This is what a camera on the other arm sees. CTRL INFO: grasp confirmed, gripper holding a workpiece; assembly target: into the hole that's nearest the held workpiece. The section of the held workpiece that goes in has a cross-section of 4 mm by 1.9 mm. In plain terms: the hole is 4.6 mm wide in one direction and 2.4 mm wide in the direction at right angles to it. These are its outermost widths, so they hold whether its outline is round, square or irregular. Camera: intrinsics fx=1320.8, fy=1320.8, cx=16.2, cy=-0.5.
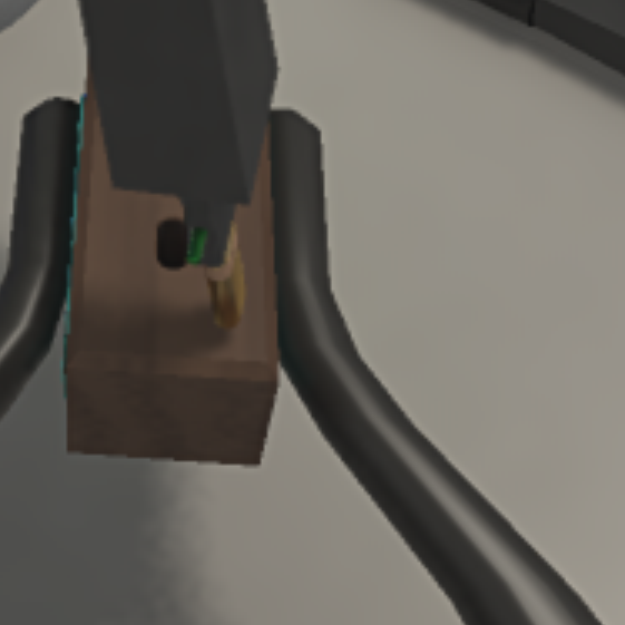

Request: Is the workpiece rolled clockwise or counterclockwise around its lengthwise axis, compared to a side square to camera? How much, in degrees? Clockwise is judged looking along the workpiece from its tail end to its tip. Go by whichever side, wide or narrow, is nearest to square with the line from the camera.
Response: clockwise, 20°
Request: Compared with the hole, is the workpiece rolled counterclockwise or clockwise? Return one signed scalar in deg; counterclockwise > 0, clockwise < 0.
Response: -12
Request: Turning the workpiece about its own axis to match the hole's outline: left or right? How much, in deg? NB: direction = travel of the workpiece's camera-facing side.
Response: right, 12°
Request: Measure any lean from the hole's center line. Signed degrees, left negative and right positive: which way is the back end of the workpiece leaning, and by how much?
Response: -10°
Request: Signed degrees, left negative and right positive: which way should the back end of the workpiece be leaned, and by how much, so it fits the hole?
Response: +10°
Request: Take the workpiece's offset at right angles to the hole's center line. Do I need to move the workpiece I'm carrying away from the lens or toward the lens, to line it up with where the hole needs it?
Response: I need to move it away from the lens.
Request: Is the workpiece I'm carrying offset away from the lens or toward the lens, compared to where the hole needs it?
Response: It's offset toward the lens.
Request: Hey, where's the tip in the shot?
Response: (230, 305)
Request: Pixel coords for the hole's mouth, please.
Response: (172, 242)
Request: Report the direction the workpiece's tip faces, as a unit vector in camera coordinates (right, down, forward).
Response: [0.21, 0.68, 0.71]
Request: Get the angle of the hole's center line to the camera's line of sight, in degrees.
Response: 32°
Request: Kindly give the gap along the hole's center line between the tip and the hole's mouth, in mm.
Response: 1.9 mm
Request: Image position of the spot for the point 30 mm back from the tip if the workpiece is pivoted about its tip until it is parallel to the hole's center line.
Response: (273, 40)
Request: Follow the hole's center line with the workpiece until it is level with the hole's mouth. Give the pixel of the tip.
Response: (228, 318)
